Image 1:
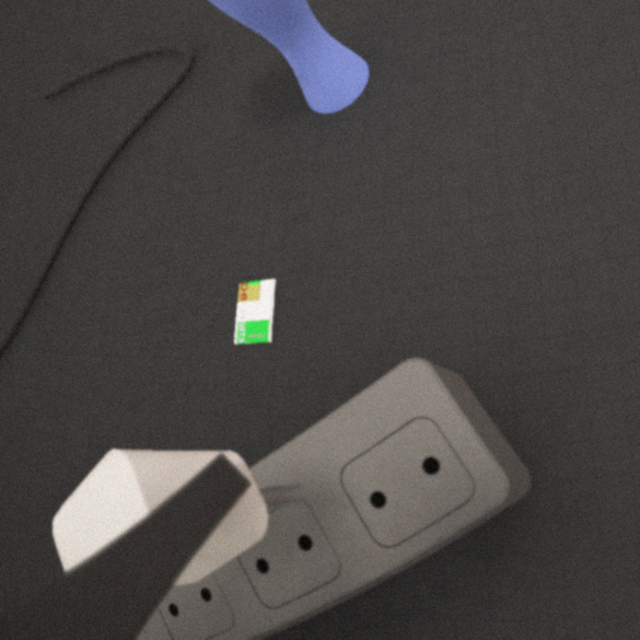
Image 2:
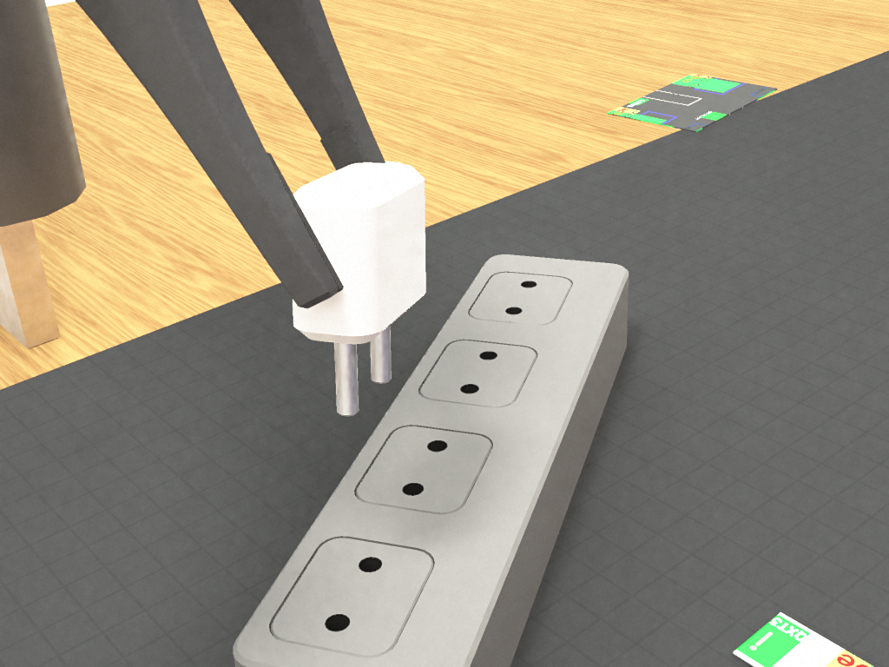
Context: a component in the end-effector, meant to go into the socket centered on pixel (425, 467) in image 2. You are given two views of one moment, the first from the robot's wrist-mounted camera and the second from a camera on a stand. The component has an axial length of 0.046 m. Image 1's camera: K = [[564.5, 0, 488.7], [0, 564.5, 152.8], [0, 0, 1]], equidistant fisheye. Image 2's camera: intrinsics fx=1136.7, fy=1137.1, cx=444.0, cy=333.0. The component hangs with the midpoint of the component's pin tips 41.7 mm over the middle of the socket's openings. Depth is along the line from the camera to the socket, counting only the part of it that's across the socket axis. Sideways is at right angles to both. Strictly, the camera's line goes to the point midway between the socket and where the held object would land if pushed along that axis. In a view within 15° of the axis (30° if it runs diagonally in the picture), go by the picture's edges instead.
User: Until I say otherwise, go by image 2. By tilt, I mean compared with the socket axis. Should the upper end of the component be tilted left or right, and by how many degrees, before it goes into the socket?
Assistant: Left, 4 degrees
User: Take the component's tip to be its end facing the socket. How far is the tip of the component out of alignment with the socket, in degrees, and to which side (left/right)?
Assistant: 4 degrees, left
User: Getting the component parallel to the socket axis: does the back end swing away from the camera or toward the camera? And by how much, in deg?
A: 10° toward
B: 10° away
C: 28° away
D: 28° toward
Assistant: A
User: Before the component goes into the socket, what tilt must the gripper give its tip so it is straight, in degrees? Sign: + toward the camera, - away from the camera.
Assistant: -10°
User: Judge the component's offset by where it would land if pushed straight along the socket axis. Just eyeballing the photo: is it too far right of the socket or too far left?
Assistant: It's too far left.
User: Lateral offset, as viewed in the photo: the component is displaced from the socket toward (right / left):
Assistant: Left
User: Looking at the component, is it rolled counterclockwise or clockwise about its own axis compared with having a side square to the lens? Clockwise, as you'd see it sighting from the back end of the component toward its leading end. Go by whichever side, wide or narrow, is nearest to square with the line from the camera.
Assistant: Clockwise
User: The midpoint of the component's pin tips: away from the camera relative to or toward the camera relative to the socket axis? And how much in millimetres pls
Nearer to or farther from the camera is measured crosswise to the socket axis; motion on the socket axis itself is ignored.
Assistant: Toward, 31.7 mm
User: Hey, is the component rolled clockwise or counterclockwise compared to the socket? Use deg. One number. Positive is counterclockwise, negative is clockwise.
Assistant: 1
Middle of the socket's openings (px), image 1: x=283, y=554
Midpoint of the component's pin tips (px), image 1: x=275, y=511
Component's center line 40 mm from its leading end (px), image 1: x=116, y=528
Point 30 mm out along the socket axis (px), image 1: x=216, y=564
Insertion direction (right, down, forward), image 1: [0.27, 0.48, 0.83]
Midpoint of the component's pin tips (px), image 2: x=365, y=396
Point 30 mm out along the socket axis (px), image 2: x=417, y=363
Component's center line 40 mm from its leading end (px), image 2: x=359, y=207
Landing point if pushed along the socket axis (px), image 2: x=381, y=553
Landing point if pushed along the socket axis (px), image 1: x=364, y=503
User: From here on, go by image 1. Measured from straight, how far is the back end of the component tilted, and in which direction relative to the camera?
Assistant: 10°, away from the camera
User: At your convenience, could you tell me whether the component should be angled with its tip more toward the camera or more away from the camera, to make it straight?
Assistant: Away
